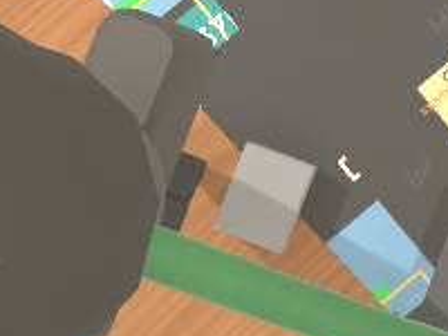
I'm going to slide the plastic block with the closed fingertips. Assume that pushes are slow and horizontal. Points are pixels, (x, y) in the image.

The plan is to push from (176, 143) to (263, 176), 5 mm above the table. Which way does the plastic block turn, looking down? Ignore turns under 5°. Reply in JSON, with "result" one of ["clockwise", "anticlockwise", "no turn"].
{"result": "clockwise"}
